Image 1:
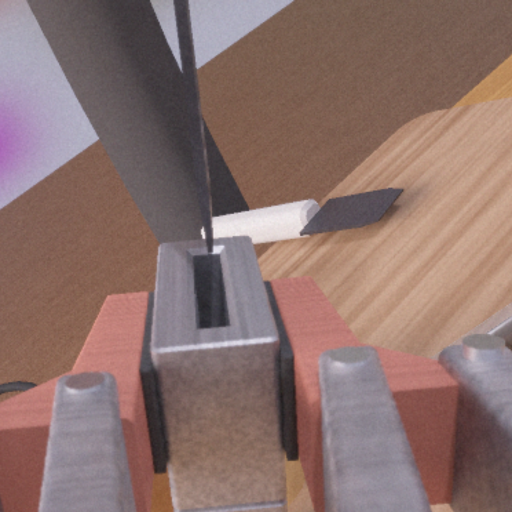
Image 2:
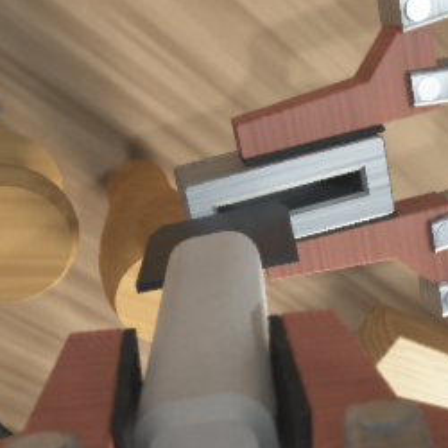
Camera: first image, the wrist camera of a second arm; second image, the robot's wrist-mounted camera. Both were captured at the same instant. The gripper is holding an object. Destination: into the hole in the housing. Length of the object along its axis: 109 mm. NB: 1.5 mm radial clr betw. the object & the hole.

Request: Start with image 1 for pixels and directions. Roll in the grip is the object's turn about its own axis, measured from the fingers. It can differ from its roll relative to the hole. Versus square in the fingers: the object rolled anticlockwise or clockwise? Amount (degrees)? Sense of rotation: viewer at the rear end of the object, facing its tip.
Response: 7° anticlockwise

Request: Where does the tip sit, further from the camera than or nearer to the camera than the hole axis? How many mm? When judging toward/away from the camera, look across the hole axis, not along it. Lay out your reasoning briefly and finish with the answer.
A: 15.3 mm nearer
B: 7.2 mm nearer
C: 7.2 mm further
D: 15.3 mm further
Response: Image 1: tip at (210, 238), hole at (208, 282)
Image 2: tip at (219, 215), hole at (291, 200)
Let g be the gap along the axis, d the offset away from image 1's camera, and s the offset to the right in image 1
s ≈ 0.9 mm
In image 1 it looks 7.1 mm out along the axis: 0.93 g + 0.36 d = 7.1
In image 2 it looks 11.9 mm across the axis (down is positive): 0.81 d - 0.59 s = 11.9
Solving: g = 1.7 mm, d = 15.3 mm
=> D

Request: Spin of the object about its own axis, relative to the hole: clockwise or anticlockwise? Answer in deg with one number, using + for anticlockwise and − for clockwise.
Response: -1

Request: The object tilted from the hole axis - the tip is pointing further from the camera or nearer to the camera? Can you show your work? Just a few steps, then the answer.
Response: If it were straight, the object would be seen about 72° from end-on
It's seen about 80° from end-on
Its rear end leans 80 - 72 = 8° further from the camera, so its tip points nearer to the camera
=> Nearer

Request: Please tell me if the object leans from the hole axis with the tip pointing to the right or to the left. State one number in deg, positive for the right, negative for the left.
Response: +2

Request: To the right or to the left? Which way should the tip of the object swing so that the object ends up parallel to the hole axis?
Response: Left
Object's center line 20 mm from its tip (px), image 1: (195, 112)
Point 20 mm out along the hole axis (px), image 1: (195, 144)
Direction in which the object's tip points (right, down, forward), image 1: [0.12, 0.93, 0.35]
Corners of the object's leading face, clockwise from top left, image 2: (163, 225), (275, 202), (275, 205), (164, 228)
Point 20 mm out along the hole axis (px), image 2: (310, 217)
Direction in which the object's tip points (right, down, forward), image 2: [0.02, -0.46, 0.89]
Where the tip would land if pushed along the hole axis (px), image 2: (218, 214)
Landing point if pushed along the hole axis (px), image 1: (211, 248)

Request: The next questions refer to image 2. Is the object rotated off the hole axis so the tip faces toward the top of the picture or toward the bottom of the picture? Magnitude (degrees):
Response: 3° up

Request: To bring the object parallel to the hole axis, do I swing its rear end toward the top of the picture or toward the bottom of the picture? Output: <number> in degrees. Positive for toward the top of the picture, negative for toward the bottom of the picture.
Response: +3
